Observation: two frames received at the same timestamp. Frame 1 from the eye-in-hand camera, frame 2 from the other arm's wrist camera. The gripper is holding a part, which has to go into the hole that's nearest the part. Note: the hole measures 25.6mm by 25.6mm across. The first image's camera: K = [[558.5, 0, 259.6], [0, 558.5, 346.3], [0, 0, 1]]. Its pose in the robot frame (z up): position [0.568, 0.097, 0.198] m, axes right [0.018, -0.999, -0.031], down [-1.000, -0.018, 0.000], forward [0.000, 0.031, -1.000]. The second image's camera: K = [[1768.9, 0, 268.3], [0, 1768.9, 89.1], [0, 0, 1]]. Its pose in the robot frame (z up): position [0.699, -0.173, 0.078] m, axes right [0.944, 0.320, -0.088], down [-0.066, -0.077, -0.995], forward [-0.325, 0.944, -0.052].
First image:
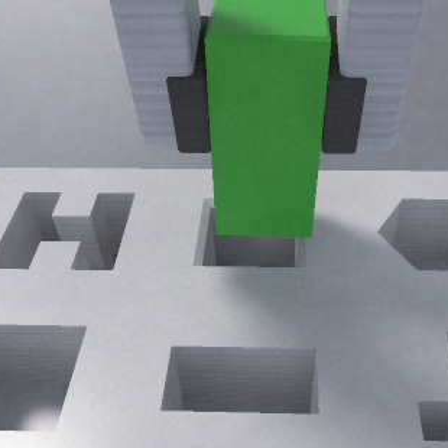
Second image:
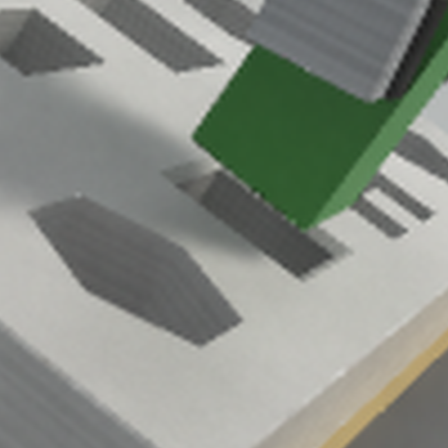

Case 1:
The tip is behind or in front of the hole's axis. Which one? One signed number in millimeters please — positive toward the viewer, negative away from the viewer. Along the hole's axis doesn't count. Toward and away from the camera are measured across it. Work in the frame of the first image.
+1

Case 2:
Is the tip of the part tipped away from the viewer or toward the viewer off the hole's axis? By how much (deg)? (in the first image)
Toward, 2°

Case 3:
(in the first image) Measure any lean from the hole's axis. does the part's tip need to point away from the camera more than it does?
yes

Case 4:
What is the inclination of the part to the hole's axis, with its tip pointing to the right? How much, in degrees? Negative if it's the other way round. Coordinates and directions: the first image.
-1

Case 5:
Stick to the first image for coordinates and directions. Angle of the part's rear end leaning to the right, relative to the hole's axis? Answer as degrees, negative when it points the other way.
+1
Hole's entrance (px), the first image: (251, 230)
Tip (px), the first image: (265, 210)
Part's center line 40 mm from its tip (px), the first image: (268, 51)
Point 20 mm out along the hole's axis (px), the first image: (249, 167)
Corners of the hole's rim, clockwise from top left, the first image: (209, 202), (297, 202), (298, 262), (201, 261)
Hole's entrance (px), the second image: (259, 213)
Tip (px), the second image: (270, 175)
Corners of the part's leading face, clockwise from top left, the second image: (193, 141), (242, 125), (343, 207), (301, 230)
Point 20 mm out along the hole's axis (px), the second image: (323, 116)
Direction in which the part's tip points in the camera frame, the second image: [-0.55, 0.79, 0.28]
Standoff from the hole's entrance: 8 mm
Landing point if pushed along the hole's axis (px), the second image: (246, 212)
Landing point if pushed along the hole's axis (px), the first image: (265, 233)

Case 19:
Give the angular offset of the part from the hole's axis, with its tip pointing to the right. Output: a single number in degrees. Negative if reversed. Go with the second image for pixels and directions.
-2
